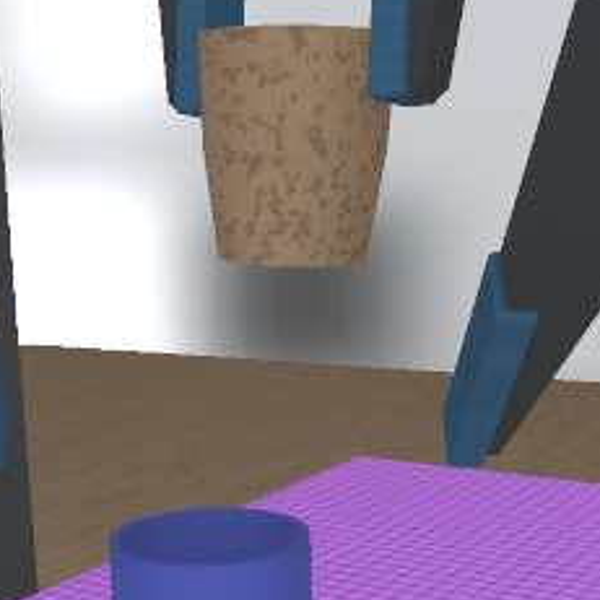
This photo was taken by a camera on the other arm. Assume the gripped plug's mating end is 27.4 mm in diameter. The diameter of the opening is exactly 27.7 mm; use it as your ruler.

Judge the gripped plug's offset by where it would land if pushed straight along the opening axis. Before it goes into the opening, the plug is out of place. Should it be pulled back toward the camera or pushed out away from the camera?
Pulled back
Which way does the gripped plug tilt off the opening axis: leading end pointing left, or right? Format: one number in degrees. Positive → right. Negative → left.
-3
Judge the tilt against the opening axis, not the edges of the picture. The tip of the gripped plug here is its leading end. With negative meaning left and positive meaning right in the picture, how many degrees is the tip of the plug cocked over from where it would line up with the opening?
-3°
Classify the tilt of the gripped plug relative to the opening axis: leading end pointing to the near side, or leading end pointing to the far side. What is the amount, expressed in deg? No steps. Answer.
Far side, 1°
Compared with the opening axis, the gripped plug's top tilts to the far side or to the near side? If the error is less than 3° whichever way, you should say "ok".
ok
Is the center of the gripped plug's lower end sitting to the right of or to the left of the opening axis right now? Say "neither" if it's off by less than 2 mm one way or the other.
Right
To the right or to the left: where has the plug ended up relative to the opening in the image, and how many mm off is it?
To the right, 14 mm
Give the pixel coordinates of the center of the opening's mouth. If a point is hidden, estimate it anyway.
(209, 534)
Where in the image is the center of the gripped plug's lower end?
(292, 259)
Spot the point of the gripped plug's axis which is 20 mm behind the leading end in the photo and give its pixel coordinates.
(295, 123)
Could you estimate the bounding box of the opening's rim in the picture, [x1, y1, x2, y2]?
[119, 510, 300, 563]
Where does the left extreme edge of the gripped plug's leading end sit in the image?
(218, 258)
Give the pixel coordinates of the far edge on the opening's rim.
(211, 510)
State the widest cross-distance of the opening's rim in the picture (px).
181 px
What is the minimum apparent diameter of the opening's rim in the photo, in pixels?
53 px
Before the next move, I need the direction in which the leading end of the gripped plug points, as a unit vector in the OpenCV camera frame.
[-0.01, 0.97, 0.24]
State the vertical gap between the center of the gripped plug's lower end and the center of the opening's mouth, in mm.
40 mm
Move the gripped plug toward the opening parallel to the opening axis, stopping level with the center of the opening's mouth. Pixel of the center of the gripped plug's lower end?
(299, 515)
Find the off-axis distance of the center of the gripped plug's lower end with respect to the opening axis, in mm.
17 mm
